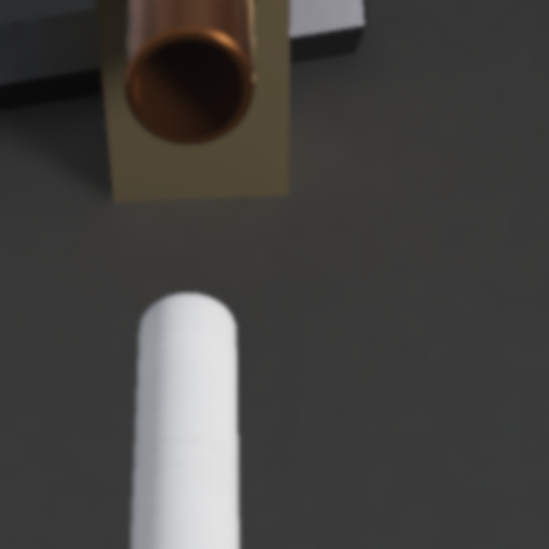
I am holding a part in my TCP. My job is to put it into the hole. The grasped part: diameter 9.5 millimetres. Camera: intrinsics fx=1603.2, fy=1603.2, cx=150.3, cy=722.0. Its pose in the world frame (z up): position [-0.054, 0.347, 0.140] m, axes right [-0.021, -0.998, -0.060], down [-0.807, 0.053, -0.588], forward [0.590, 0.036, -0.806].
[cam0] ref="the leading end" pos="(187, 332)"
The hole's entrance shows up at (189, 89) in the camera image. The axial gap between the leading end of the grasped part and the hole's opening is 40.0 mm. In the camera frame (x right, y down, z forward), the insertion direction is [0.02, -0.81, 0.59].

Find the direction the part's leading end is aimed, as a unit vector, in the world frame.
[1.00, -0.04, 0.00]
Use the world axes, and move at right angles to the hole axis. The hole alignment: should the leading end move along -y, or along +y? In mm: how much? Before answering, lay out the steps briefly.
Move right ≈ -0.1 mm, along [-0.04, -1.00, -0.05]
Move to the far side ≈ -1.4 mm, along [0.00, 0.05, -1.00]
y: -0.1 × -1.0 + -1.4 × 0.05 = 0.0 mm
Final answer: 0.0 mm
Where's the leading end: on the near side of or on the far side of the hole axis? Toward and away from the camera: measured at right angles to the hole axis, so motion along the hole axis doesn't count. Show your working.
Leading end at (187, 332), hole at (189, 89)
Gap along the axis ≈ 40.0 mm
Pushed straight in, it lands at (190, 100)
Its miss has a component of 10.7 px to the far side
Scale that way ≈ 7.9 px/mm
Offset = 10.7 / 7.9 = 1.4 mm
Final answer: Far side
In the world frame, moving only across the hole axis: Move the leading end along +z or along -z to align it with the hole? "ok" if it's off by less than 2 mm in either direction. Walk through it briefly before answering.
Move right ≈ -0.1 mm, along [-0.04, -1.00, -0.05]
Move to the far side ≈ -1.4 mm, along [0.00, 0.05, -1.00]
z: -0.1 × -0.05 + -1.4 × -1.0 = 1.4 mm
Final answer: ok
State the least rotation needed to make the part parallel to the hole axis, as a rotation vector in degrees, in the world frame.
[0, 0, 0]
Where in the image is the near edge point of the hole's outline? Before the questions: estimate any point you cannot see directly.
(190, 39)
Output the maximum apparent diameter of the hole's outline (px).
109
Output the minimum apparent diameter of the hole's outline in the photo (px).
98
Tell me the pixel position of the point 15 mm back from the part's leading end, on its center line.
(185, 438)
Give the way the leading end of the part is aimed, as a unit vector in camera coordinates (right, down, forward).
[0.02, -0.81, 0.58]
